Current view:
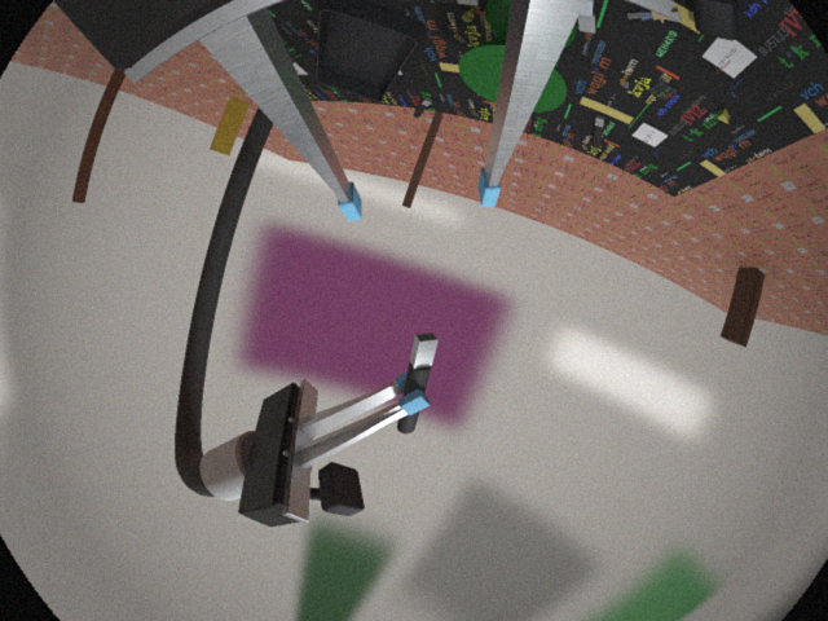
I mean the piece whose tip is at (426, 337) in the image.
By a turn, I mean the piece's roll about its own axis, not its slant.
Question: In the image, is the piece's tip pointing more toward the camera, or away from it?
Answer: Toward
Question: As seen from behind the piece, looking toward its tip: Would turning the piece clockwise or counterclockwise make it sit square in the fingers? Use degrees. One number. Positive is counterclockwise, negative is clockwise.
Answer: +13
